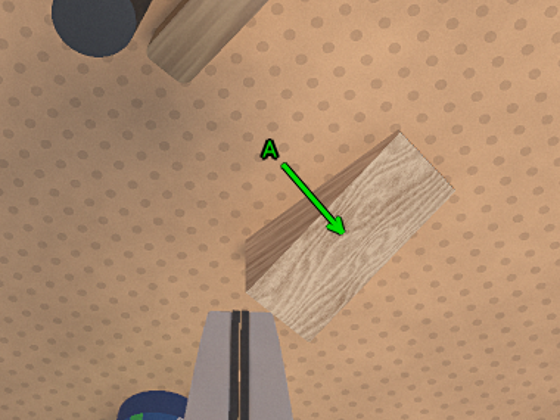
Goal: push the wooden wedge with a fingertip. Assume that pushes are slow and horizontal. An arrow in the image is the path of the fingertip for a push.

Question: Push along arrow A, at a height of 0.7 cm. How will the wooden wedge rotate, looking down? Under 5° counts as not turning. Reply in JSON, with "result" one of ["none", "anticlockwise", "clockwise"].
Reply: {"result": "clockwise"}
